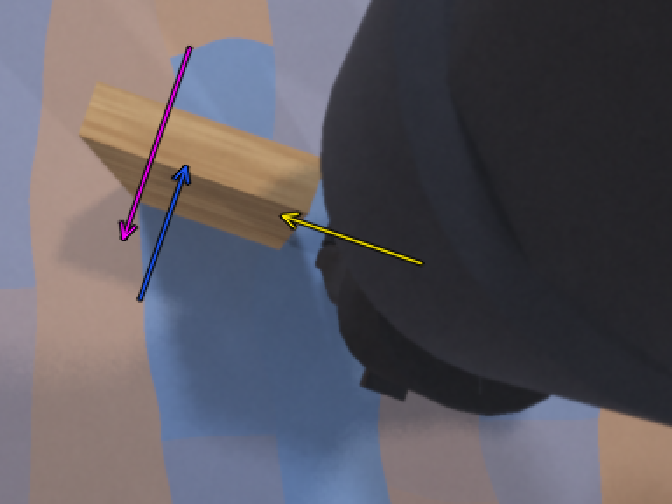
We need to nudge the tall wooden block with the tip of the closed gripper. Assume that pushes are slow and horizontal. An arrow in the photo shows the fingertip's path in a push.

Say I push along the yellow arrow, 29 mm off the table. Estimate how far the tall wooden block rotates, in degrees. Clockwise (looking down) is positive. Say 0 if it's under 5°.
0
